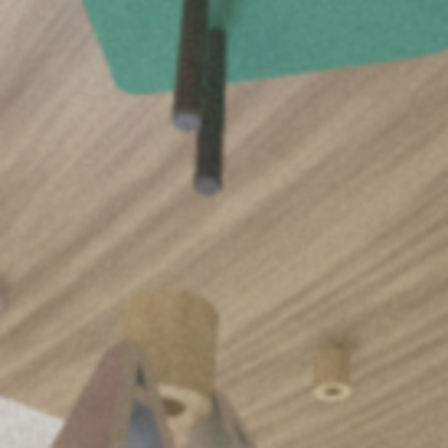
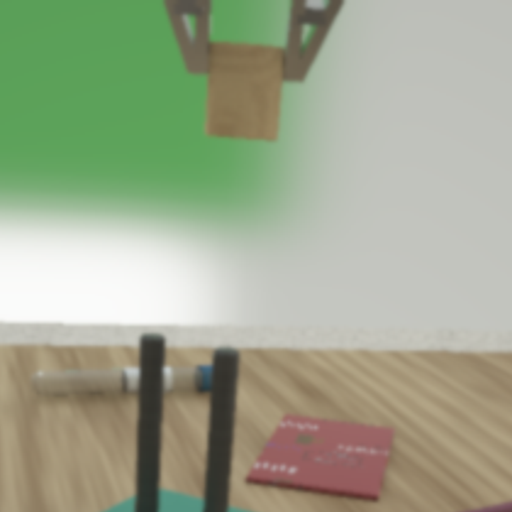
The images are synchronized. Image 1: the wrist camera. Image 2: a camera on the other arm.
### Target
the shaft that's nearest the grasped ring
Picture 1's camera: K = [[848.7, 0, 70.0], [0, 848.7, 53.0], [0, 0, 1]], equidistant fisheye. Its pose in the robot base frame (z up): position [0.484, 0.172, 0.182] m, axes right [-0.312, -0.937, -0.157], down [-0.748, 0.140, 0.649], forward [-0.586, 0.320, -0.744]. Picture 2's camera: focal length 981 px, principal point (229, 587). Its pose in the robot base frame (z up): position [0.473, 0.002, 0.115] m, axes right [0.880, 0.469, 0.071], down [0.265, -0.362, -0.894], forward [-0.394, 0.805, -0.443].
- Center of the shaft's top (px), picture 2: (226, 349)
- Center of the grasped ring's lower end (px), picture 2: (241, 137)
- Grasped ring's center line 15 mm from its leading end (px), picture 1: (162, 395)
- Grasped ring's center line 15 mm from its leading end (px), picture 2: (246, 57)
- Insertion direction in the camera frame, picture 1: [0.16, -0.65, 0.74]
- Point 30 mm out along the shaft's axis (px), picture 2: (236, 211)
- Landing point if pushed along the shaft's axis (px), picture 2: (226, 350)
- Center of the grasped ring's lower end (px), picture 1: (171, 314)
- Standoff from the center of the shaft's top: 45 mm
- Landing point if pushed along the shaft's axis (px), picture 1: (189, 121)
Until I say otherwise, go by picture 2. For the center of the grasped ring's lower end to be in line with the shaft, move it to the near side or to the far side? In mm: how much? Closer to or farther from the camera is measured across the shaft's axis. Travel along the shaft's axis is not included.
Far side, 1 mm
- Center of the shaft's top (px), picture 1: (186, 122)
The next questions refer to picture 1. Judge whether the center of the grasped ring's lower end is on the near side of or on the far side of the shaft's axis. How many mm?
0 mm
